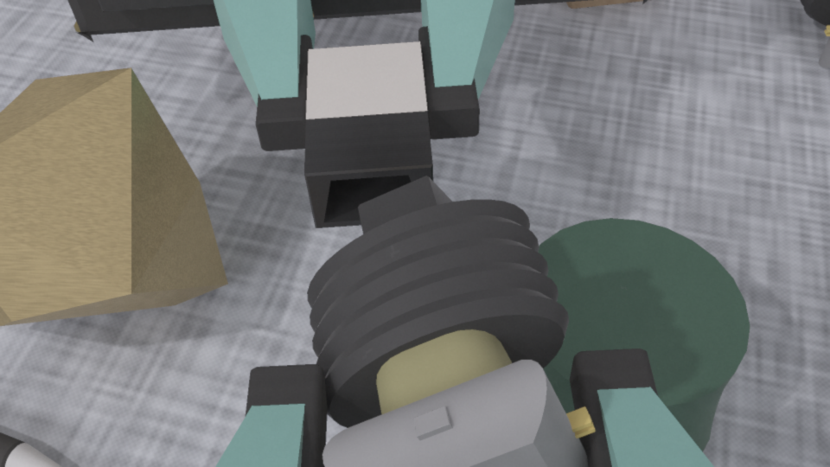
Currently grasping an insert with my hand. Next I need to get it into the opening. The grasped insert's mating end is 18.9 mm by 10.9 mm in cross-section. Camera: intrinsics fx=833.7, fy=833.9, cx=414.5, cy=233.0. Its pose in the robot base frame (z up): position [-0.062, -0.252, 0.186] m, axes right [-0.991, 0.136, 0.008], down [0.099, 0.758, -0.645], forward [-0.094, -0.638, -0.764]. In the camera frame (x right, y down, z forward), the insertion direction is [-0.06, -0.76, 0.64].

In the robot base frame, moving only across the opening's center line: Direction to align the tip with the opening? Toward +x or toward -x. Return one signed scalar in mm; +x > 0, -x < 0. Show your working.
Move to the right ≈ -5.9 mm, along [-1.00, 0.08, 0.02]
Move away from the viewer ≈ 5.0 mm, along [-0.02, 0.00, -1.00]
x: -5.9 × -1.0 + 5.0 × -0.02 = 5.8 mm
Answer: 5.8
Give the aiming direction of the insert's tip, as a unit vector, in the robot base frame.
[0.04, -0.99, -0.12]
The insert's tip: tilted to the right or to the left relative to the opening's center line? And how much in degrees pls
left, 7°
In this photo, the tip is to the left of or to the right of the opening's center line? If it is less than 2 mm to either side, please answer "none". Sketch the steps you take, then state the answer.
Tip at [404, 209], opening at [372, 199]
Gap along the axis ≈ 7.5 mm
Pushed straight in, it lands at [402, 179]
Its miss has a component of 31.0 px to the right
Scale that way ≈ 5.25 px/mm
Offset = 31.0 / 5.25 = 5.9 mm
Answer: right
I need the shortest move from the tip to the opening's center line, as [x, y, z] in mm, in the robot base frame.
[5.8, -0.4, -5.1]
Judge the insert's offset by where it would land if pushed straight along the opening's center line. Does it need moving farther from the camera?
Yes.
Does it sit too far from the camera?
No.
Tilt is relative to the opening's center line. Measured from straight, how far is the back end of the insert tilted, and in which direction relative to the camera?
7°, toward the camera
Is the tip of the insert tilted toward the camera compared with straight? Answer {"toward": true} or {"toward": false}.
{"toward": false}
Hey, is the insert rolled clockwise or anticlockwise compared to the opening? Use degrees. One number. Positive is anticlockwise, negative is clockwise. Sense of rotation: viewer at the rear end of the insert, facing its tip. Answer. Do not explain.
19
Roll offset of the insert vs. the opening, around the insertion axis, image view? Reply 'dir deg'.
ccw 19
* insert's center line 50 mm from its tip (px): [462, 441]
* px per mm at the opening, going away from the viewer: 3.5
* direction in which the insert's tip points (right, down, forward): [-0.17, -0.67, 0.72]
